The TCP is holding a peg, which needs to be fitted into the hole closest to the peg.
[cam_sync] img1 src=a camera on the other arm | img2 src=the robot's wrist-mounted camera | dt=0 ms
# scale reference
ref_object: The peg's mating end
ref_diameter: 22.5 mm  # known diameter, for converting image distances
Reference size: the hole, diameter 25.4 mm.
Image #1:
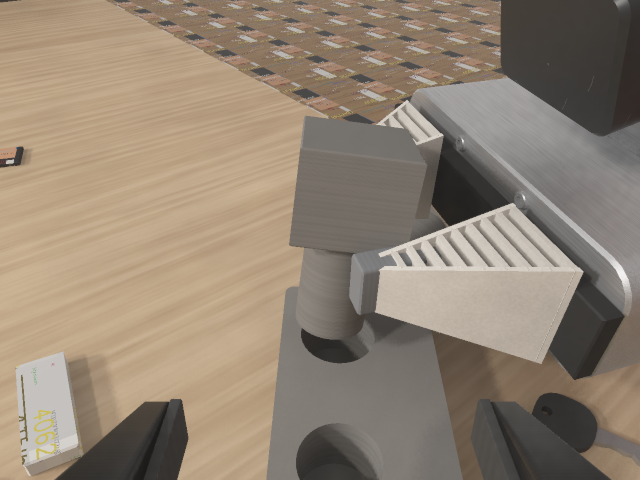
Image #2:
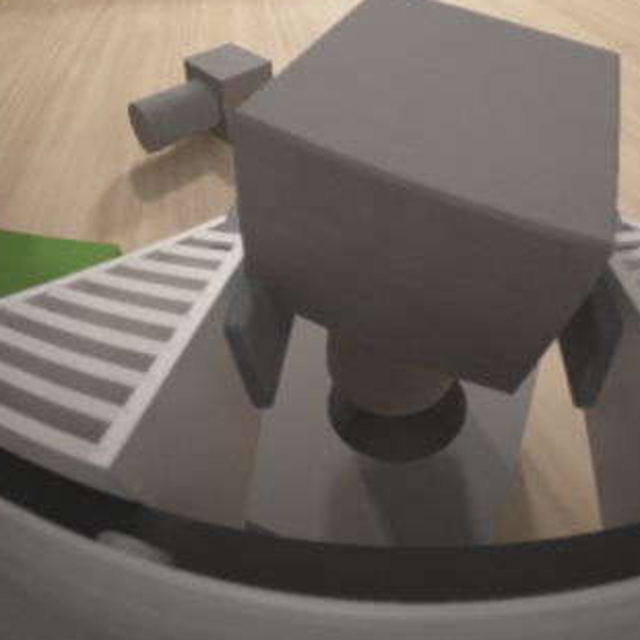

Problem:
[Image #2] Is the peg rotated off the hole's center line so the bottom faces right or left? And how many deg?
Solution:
6.9° left
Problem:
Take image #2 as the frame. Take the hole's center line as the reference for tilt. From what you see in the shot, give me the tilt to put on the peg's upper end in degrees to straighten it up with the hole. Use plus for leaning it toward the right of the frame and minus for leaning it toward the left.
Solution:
-6.9°
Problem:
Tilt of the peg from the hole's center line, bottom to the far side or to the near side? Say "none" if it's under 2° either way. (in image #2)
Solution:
far side
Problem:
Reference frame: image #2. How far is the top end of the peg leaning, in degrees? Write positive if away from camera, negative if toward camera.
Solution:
-8.3°
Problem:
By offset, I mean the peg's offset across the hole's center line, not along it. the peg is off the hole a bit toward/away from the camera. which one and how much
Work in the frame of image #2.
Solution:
away, 3.9 mm
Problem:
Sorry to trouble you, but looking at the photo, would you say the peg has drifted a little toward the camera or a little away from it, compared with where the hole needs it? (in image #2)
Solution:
away
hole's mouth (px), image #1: [337, 334]
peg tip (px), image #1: [329, 317]
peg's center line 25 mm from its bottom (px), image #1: [340, 251]
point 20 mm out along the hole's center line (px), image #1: [341, 291]
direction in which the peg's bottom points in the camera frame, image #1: [-0.13, 0.88, 0.46]
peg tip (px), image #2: [391, 359]
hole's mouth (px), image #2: [397, 403]
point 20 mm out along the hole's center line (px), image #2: [397, 346]
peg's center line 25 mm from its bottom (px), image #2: [412, 286]
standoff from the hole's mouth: 10.2 mm
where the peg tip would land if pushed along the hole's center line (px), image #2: [391, 386]
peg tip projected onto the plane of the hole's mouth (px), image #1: [328, 338]
